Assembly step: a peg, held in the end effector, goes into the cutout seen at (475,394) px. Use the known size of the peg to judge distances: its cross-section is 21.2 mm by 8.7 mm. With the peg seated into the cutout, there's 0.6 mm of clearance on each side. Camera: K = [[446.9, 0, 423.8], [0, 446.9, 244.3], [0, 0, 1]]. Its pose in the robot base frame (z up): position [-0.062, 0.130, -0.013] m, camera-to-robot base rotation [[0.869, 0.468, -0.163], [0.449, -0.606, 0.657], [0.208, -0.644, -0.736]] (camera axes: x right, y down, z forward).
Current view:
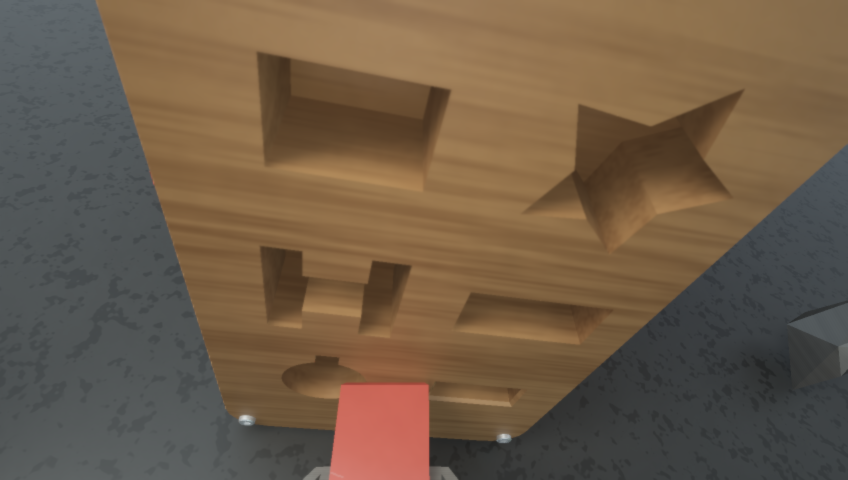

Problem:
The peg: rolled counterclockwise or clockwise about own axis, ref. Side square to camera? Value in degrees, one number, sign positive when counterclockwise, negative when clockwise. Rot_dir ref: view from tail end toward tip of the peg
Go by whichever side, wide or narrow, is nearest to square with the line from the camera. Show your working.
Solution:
Across its tip, its midline runs from [348, 387] to [424, 387]
Square to the camera, that would run from [348, 386] to [424, 389]
So it's rolled about 5° counterclockwise
So: +5

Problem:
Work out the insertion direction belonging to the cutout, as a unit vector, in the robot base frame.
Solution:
[-0.46, 0.89, 0.00]

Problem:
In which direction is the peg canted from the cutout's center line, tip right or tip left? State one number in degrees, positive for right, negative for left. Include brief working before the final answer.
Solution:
Tip at [386, 387]
20 mm back along its center line: [381, 474]
If it were straight, that would be at [381, 474]
The difference has a component of 0.2 px left
At about 4.51 px/mm, that's 0.2 / 4.51 = 0.0 mm
Its tail end leans asin(0.0 / 20) = 0° that way
So: 0

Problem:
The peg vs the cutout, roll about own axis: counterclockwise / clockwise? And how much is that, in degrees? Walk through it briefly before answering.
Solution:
Across its tip, its midline runs from [348, 387] to [424, 387]
Matched to the cutout, that would run from [348, 384] to [423, 391]
So it's rolled about 12° counterclockwise
So: Counterclockwise, 12°

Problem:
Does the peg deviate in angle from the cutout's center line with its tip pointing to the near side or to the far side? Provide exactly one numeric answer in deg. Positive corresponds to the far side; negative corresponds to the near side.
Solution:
0

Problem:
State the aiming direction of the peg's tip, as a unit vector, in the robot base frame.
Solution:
[-0.46, 0.89, 0.00]

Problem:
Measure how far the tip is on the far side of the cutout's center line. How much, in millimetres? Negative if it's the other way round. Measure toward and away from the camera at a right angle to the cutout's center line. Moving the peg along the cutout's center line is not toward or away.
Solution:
-5.2

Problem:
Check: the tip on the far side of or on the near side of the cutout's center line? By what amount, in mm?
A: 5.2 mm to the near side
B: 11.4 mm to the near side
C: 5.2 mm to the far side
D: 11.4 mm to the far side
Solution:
A
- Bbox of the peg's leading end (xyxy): [346, 382, 424, 393]
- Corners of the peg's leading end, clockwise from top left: [346, 382], [424, 382], [424, 393], [350, 393]
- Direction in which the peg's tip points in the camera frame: [0.00, -0.75, 0.66]

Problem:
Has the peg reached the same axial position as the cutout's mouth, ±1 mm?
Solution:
Yes
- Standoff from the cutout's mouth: 0.2 mm
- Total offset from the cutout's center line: 23.3 mm
